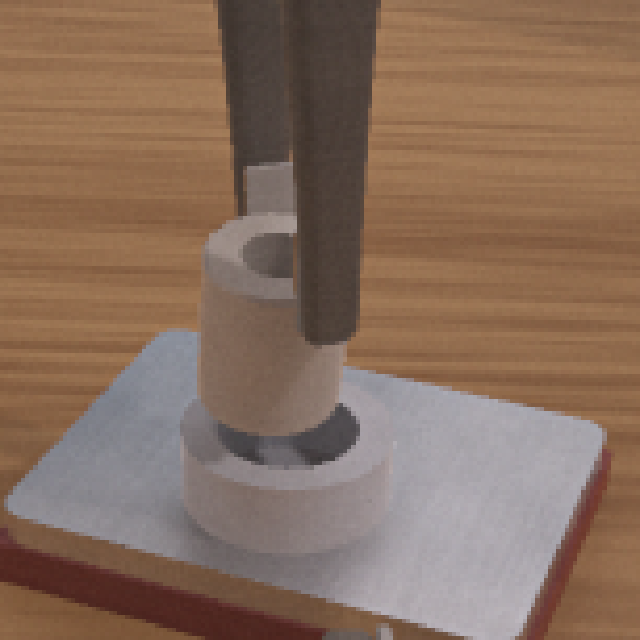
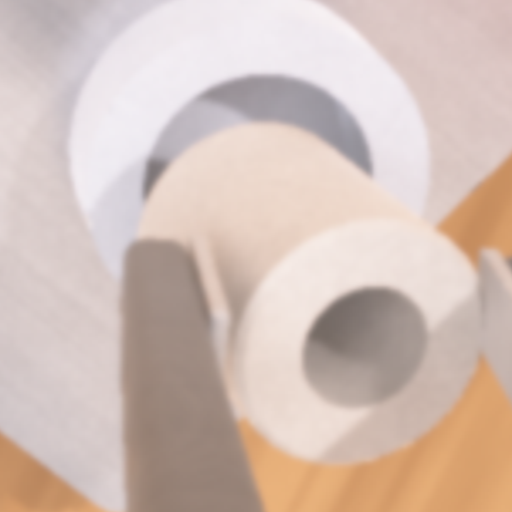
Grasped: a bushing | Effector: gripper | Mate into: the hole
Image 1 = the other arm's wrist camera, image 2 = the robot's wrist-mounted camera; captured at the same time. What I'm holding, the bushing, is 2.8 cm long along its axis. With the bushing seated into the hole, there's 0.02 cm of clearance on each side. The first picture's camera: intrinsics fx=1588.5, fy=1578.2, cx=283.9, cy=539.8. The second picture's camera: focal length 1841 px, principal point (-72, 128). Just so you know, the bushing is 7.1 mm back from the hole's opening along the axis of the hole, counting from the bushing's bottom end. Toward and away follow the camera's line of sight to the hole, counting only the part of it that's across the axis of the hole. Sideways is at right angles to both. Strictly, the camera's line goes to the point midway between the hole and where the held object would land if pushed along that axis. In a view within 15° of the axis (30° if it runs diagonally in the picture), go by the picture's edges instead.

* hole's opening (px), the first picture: (287, 427)
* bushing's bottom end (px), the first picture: (268, 387)
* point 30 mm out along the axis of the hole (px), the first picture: (291, 271)
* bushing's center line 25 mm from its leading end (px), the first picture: (278, 268)
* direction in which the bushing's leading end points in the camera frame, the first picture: [-0.07, 0.69, 0.72]
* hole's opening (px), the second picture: (258, 183)
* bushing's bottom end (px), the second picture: (249, 233)
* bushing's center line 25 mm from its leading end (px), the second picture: (352, 335)
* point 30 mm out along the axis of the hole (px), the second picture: (331, 298)
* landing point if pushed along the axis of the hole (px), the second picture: (234, 208)
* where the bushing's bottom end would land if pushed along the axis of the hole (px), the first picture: (267, 423)
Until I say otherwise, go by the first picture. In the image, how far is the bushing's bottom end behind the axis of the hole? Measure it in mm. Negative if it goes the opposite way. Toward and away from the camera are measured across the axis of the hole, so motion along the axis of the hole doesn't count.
+1.2
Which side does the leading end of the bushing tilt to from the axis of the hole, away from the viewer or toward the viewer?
away
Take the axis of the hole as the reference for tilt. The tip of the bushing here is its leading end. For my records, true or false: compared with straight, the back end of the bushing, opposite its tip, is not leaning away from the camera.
True
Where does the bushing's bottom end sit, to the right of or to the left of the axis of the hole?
left
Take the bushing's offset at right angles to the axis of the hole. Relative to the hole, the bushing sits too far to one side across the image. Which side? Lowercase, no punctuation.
left
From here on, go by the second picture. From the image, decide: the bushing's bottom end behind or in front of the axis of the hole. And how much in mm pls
behind, 1.1 mm
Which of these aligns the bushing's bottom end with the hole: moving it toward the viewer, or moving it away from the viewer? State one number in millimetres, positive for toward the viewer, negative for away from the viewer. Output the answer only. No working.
+1.1
